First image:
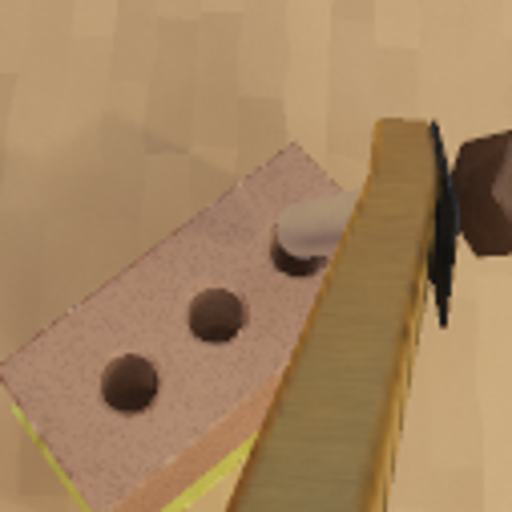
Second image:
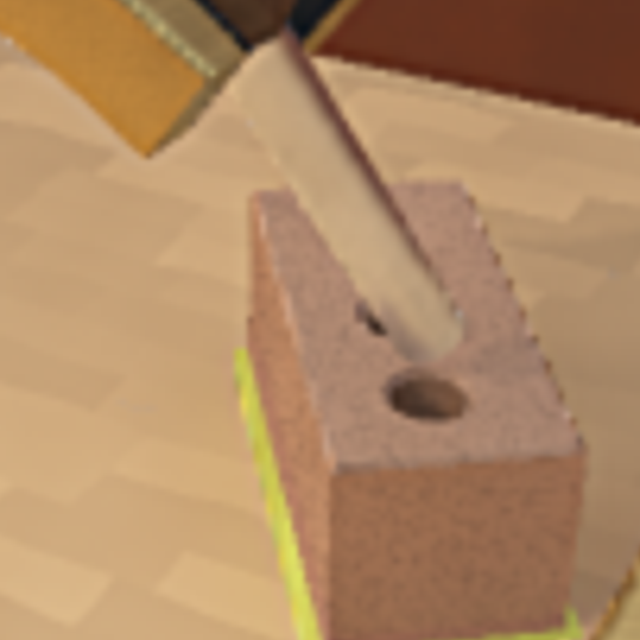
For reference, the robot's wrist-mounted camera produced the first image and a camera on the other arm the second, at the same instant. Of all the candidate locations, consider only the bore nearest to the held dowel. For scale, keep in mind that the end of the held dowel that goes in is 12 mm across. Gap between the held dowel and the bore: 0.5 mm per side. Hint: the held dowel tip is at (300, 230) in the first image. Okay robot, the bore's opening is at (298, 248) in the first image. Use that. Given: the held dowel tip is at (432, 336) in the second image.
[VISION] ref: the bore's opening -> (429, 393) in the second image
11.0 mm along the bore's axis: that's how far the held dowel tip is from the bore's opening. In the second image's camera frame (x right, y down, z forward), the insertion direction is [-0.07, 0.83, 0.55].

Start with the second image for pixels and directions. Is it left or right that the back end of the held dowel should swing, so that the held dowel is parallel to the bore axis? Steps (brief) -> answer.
Leading end at (432, 336)
50 mm back along its center line: (297, 118)
If it were straight, that would be at (452, 52)
The difference has a component of 148.4 px left
At about 6.88 px/mm, that's 148.4 / 6.88 = 21.6 mm
Its back end leans asin(21.6 / 50) = 26° that way, so its leading end points right
Answer: Right

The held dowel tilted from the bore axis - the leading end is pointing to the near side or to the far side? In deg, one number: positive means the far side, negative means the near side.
16

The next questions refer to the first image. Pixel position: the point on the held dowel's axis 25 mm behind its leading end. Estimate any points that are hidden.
(356, 221)

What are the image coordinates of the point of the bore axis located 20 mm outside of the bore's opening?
(301, 212)

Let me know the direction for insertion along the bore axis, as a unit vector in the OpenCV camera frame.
[0.08, 0.46, 0.89]

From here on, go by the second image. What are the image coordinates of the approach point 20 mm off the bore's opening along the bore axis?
(437, 288)

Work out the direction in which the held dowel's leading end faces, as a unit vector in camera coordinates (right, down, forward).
[0.37, 0.62, 0.69]

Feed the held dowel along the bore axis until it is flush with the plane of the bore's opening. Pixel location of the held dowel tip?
(428, 393)

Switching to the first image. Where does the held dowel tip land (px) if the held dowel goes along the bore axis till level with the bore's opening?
(298, 249)
